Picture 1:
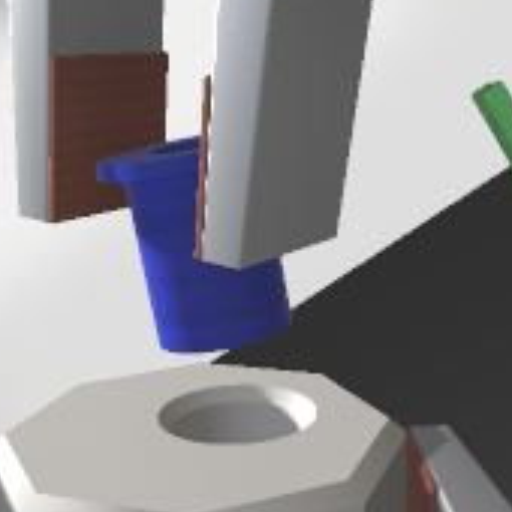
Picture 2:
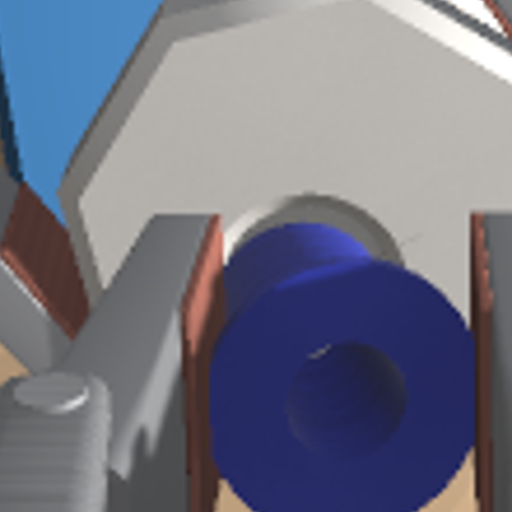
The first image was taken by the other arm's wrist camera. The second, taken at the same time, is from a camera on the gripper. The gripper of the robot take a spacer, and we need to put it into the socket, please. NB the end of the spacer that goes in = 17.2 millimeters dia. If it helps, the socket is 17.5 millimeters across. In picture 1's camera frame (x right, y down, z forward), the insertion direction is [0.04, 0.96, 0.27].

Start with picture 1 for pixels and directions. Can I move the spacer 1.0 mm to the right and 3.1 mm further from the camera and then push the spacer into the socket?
No. Tilt the spacer's rear end 8.3 degrees to the right and 2.1 degrees nearer to the camera, pivoting on its leading end. Then make that move, and guide it straight in.
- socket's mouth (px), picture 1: (236,412)
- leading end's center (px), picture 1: (225,330)
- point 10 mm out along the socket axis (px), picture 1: (233,341)
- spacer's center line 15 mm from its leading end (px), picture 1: (202,216)
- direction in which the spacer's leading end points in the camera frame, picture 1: [0.19, 0.95, 0.24]
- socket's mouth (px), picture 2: (306,292)
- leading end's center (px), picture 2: (298,310)
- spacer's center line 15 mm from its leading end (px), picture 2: (327,364)
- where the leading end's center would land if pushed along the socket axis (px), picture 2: (295,264)
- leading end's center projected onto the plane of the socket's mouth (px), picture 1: (230,421)
